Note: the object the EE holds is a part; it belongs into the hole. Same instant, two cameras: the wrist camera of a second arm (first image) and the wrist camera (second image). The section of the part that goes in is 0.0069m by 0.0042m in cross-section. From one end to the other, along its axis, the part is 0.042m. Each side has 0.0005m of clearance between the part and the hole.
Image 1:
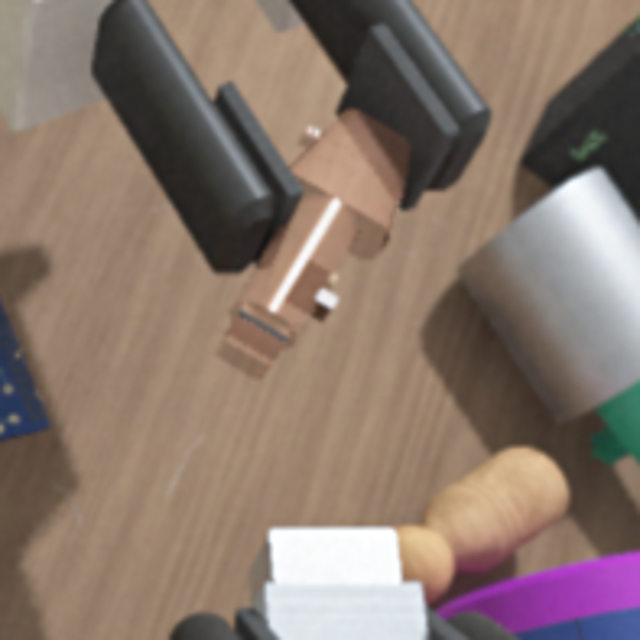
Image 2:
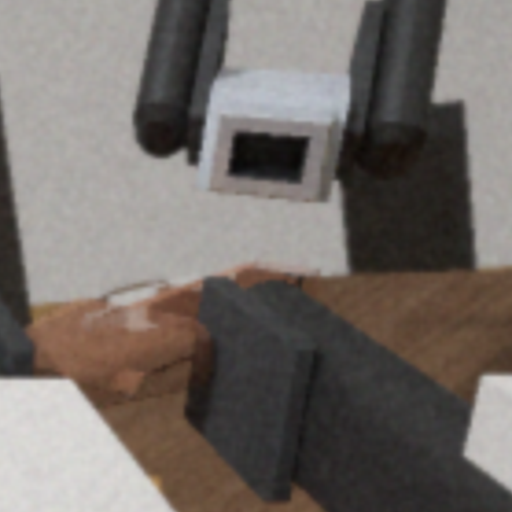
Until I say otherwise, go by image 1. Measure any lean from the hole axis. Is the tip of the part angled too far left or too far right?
Too far left

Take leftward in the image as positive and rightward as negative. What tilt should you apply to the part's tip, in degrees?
-28°

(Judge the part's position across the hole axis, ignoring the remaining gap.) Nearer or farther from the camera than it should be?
farther

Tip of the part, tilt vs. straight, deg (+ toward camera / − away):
12°

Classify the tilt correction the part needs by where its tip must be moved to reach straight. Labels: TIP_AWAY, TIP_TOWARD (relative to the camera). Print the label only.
TIP_AWAY

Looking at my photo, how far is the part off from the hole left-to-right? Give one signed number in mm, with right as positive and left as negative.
-6.5 mm

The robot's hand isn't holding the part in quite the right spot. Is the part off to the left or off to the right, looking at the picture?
It's off to the left.

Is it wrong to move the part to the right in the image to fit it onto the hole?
No
